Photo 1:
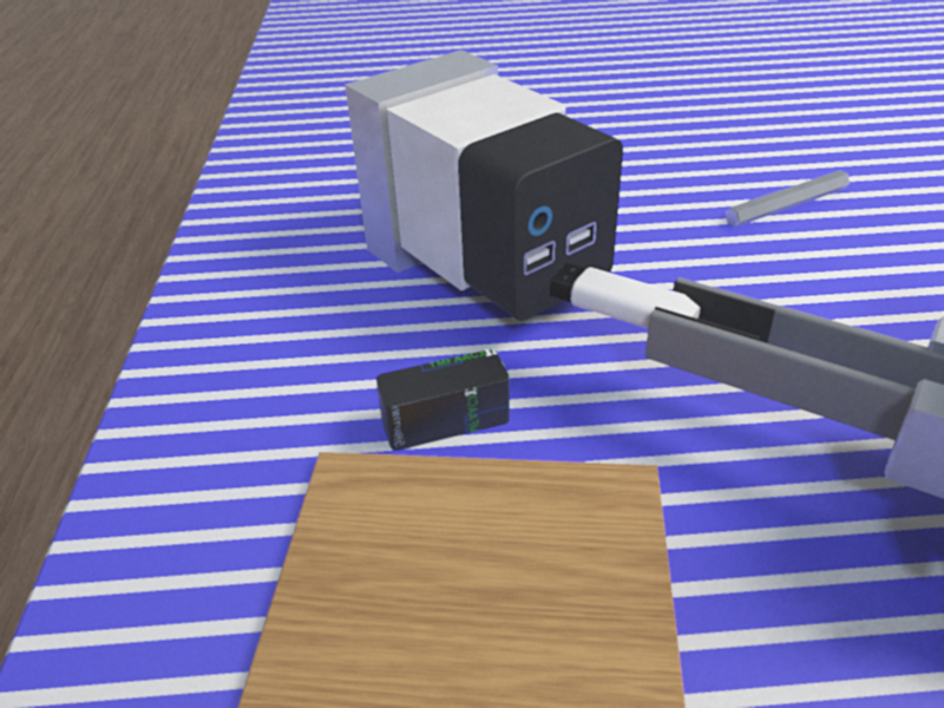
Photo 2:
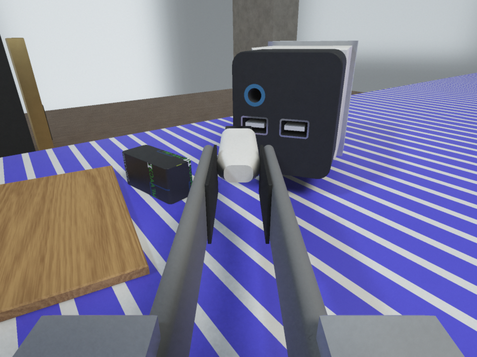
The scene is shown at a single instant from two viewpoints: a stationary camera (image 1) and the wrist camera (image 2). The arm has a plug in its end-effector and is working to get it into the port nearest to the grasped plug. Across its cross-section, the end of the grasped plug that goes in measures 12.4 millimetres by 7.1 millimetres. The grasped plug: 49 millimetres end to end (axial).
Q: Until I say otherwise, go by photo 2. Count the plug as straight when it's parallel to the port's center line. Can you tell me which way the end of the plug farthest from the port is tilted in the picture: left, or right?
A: Right
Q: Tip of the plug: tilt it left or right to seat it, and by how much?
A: Right by 21°
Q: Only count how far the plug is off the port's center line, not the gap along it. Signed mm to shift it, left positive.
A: -3.4 mm
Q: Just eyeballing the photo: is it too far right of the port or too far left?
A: It's too far left.
